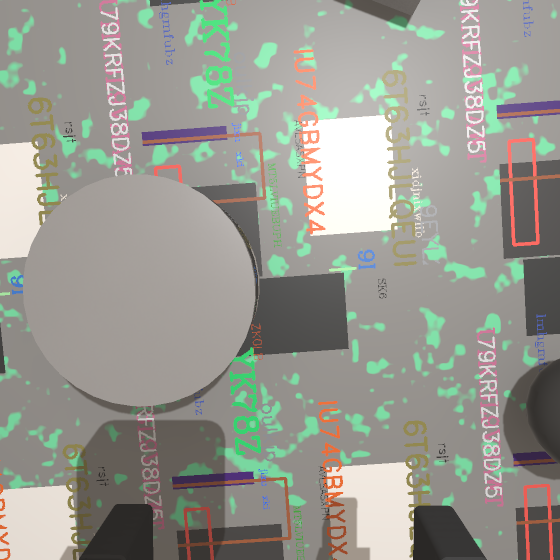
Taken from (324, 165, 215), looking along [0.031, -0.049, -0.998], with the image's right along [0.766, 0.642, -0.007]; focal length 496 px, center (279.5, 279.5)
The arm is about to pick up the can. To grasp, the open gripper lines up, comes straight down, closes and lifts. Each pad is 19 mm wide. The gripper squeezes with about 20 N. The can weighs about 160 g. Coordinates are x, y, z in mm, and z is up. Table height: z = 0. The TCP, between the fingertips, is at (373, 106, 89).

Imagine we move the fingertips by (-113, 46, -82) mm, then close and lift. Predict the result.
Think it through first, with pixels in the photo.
Open fingertips: (64, 175) and (228, 175)
Their height above the table: 7 mm
Way in: clear.
The fingers overlap it by 28 mm from their tips.
They only catch its edge, so the first finger pushes it aside.
Answer: A finger catches its edge, and pushes it aside.
